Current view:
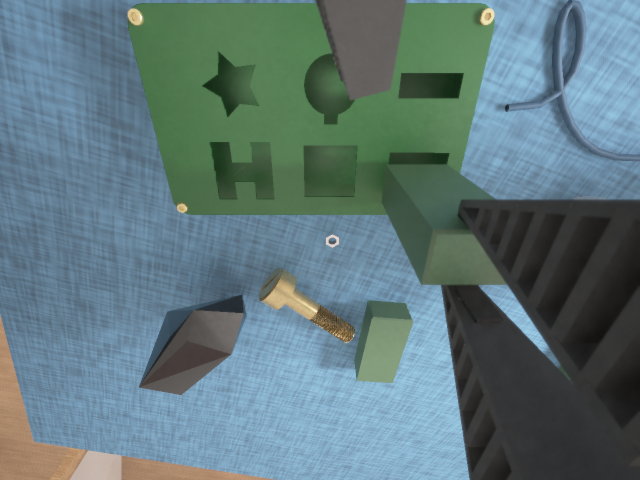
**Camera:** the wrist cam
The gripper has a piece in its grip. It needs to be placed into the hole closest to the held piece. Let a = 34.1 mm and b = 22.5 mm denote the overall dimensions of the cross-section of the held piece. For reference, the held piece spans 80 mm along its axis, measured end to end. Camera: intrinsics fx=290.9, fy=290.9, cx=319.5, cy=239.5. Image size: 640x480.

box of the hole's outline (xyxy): [385, 152, 449, 190]
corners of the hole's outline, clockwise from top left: [389, 152], [449, 152], [441, 190], [385, 190]
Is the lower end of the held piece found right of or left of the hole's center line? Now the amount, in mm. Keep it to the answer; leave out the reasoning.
left, 3.7 mm
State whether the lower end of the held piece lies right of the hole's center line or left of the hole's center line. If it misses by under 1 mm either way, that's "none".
left
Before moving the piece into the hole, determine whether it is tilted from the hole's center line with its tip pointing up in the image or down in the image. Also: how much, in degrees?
up, 1 degree
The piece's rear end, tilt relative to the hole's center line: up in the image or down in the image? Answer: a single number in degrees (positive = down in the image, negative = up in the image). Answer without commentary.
1
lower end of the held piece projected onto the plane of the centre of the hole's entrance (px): [409, 179]
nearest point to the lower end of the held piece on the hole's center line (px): [420, 176]
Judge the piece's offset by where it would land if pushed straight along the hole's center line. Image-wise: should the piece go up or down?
Up
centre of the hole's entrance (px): [416, 172]
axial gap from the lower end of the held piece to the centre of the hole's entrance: 7.7 mm
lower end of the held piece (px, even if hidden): [412, 183]
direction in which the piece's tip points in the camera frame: [0.00, -0.49, 0.87]
